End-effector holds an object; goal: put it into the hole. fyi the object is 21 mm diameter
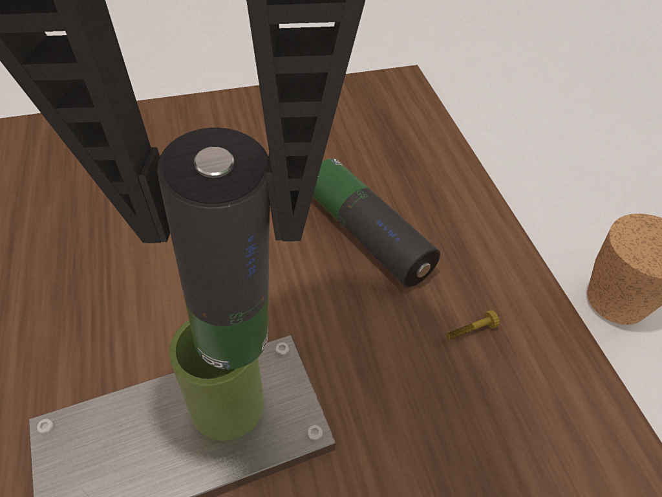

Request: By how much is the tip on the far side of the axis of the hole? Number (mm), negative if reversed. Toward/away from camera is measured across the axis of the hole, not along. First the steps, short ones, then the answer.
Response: Tip at (231,335), hole at (212,345)
Gap along the axis ≈ 9.5 mm
Pushed straight in, it lands at (234,352)
Its miss has a component of 12.0 px nearer to the camera
Scale that way ≈ 2.86 px/mm
Offset = 12.0 / 2.86 = 4.2 mm
Answer: -4.2
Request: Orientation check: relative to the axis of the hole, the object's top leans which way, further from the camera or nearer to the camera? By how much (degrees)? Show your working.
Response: If it were straight, the object would be seen about 33° from end-on
It's seen about 27° from end-on
Its top leans 33 - 27 = 6° nearer to the camera, so its tip points further from the camera
Answer: nearer, 6°
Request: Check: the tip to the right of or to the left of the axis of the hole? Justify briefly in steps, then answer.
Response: Tip at (231,335), hole at (212,345)
Gap along the axis ≈ 9.5 mm
Pushed straight in, it lands at (234,352)
Its miss has a component of 20.1 px to the right
Scale that way ≈ 3.42 px/mm
Offset = 20.1 / 3.42 = 5.9 mm
Answer: right
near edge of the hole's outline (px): (219,377)
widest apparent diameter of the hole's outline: 74 px
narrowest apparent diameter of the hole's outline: 61 px
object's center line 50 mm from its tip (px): (220,229)
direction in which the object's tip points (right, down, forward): [-0.10, 0.58, 0.81]
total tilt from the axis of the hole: 6°
